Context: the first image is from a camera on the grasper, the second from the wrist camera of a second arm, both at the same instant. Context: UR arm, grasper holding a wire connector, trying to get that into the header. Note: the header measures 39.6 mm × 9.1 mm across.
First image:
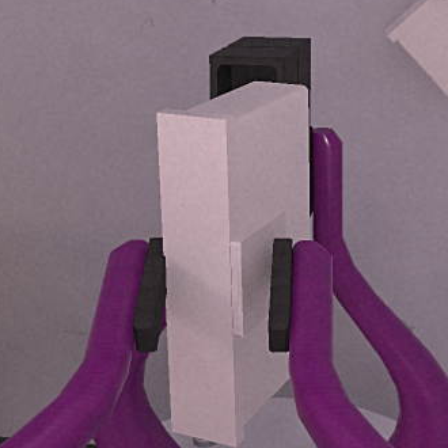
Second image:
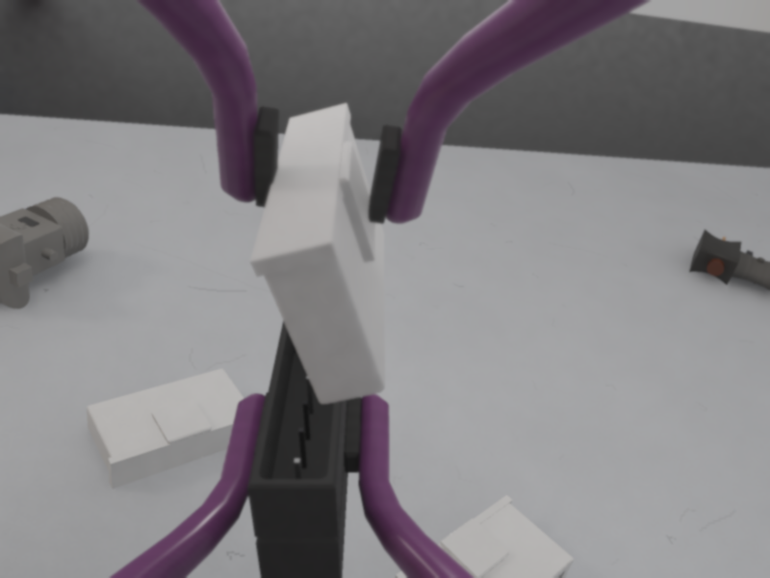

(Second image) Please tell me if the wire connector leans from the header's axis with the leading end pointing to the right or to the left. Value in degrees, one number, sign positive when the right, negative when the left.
15

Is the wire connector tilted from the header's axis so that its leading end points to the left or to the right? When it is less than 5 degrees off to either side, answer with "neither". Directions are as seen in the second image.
right

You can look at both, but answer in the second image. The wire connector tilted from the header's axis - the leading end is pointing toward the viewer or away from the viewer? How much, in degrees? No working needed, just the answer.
away, 1 degree

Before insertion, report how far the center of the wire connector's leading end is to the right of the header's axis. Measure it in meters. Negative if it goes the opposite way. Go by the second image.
0.0081

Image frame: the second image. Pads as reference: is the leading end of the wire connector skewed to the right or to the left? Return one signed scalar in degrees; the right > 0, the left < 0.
24
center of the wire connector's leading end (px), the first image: [282, 221]
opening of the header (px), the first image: [248, 193]
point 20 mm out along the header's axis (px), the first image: [213, 236]
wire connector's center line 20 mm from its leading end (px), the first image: [208, 275]
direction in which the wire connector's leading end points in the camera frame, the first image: [0.39, -0.21, 0.90]
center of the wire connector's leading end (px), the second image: [356, 306]
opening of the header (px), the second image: [306, 382]
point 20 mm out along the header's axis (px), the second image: [298, 271]
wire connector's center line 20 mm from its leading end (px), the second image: [313, 186]
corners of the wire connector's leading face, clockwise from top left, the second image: [335, 243], [384, 231], [385, 393], [319, 406]
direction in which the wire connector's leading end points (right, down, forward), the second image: [0.26, 0.79, 0.55]
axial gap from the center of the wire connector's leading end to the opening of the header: 0.0138 m
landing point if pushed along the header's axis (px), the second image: [358, 380]
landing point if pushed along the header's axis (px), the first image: [300, 193]
